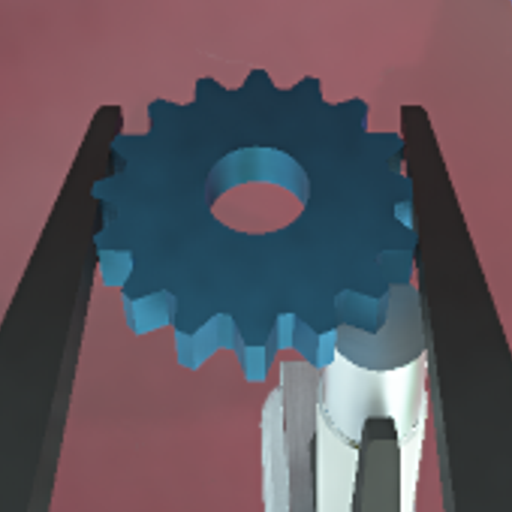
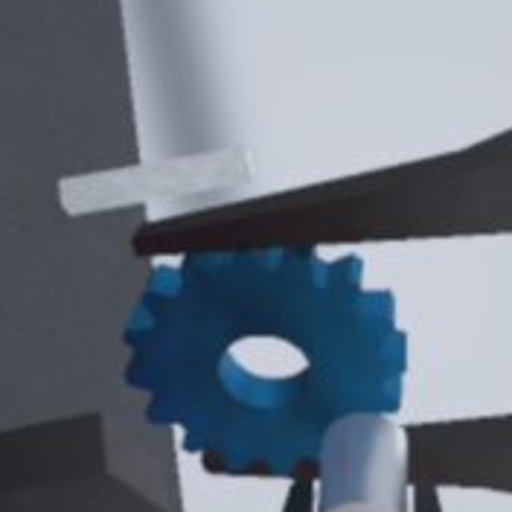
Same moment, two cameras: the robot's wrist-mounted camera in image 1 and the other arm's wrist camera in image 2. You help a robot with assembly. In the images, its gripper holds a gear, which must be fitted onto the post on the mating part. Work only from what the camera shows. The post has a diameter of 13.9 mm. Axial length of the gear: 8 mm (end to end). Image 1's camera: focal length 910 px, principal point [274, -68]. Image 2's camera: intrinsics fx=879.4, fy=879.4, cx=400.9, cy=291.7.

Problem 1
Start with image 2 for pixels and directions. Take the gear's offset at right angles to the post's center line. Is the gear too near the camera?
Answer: Yes
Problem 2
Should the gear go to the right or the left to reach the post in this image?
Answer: The right
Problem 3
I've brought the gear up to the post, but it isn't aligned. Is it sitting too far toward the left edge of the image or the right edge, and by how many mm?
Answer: The left edge, 17 mm
